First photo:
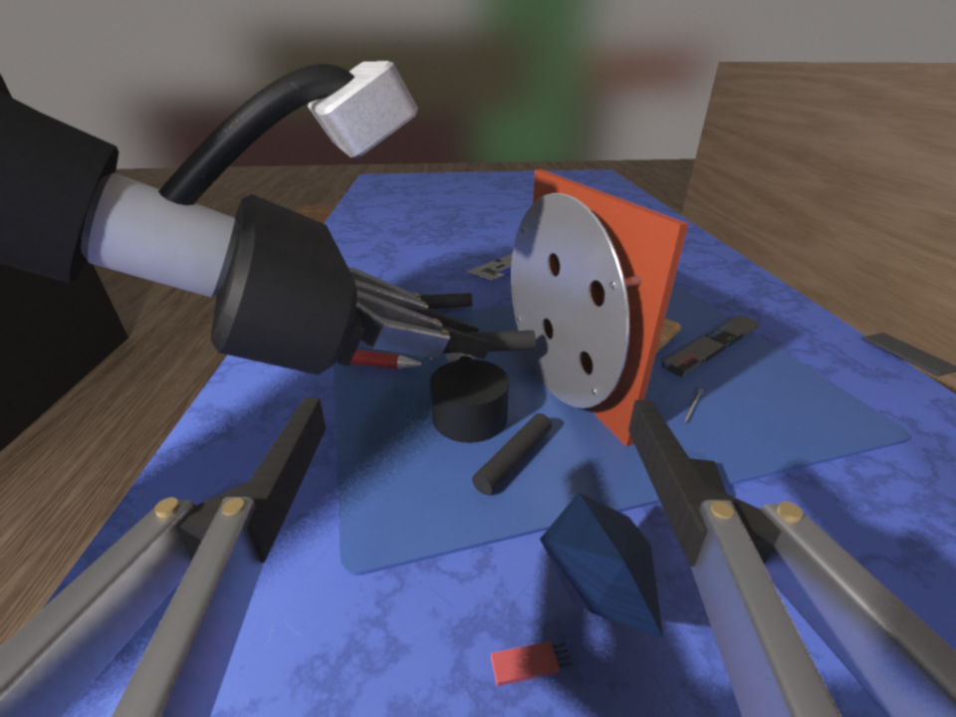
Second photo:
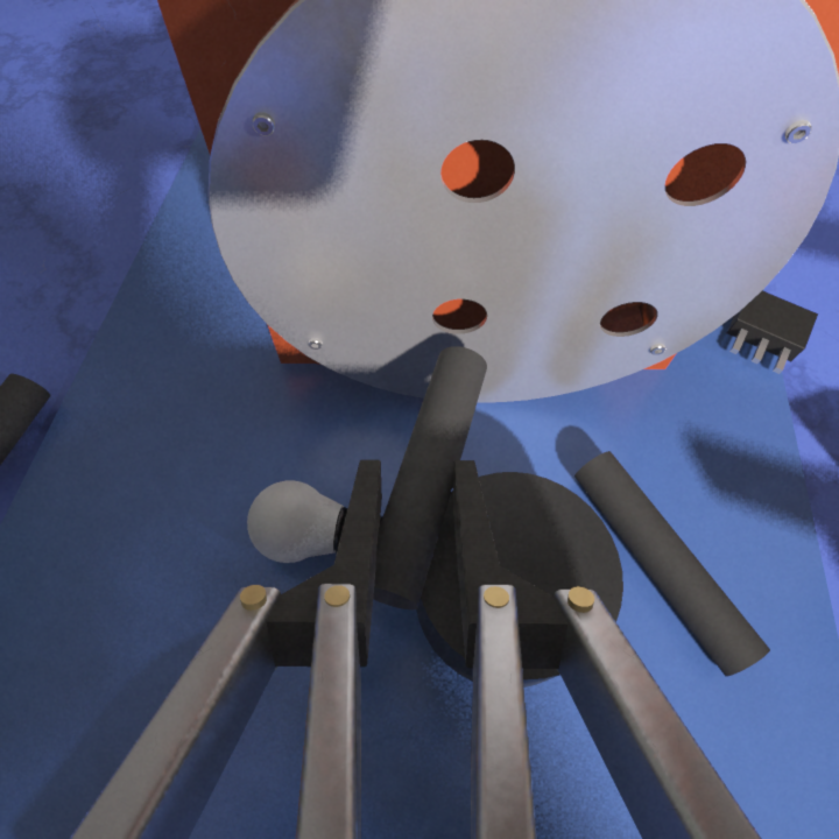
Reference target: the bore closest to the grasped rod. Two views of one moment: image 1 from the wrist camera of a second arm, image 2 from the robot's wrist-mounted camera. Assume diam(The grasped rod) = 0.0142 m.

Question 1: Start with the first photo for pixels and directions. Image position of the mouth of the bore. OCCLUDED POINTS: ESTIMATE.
[547, 329]
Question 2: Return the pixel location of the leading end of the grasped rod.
[533, 340]
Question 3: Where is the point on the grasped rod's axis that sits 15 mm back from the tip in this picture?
[512, 340]
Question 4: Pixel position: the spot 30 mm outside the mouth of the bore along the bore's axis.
[510, 337]
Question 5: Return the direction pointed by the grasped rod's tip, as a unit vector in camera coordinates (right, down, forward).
[0.99, -0.04, 0.10]
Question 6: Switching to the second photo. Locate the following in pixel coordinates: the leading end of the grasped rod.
[462, 362]
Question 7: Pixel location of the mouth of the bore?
[459, 317]
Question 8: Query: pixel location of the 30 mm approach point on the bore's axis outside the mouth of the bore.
[462, 408]
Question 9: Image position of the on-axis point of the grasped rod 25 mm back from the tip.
[439, 436]
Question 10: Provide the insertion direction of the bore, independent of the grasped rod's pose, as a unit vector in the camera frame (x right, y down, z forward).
[0.02, -0.87, 0.49]
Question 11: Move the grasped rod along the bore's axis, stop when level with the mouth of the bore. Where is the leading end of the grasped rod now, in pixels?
[461, 330]
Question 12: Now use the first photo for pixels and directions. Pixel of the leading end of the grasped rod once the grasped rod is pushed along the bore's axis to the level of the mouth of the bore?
[547, 336]
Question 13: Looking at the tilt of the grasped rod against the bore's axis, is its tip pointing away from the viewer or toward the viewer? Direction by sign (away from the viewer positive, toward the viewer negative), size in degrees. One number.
-13
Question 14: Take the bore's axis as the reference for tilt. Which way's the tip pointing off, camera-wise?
Toward the camera.
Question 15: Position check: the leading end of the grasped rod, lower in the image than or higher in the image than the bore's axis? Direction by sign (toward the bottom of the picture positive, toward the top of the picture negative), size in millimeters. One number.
+5
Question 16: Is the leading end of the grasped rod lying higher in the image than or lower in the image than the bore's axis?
lower
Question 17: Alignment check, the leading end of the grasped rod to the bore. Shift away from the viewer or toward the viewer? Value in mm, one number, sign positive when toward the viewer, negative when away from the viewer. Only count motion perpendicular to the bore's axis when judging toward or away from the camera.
+2
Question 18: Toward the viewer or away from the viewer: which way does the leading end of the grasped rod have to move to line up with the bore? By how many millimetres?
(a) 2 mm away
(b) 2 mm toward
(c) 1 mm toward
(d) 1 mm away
b
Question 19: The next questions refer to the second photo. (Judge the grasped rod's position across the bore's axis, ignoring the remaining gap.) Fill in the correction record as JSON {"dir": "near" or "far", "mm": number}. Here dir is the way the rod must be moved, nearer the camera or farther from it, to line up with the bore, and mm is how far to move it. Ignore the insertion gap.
{"dir": "near", "mm": 6}
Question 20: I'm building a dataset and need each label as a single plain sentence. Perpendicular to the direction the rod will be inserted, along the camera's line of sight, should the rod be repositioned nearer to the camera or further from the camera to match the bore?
It should be repositioned nearer to the camera.
